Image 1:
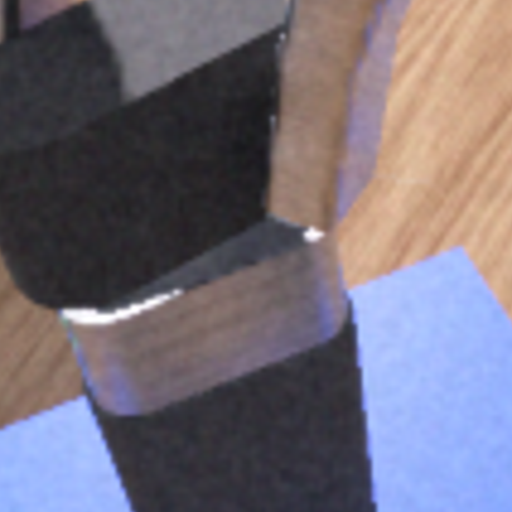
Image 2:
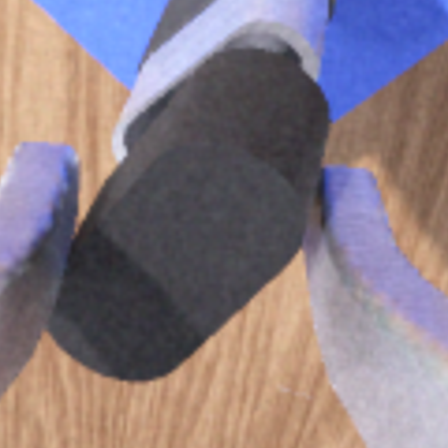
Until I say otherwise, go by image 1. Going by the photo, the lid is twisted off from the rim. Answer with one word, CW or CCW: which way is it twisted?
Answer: CCW

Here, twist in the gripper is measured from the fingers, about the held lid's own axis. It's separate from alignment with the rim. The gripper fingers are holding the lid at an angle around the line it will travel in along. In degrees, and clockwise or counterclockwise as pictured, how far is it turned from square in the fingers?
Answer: 30 degrees, clockwise

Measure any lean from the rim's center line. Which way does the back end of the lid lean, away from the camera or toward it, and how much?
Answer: Away from the camera, 4 degrees.

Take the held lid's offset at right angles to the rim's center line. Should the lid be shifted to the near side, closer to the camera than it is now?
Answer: No

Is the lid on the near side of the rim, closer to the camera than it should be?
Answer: Yes
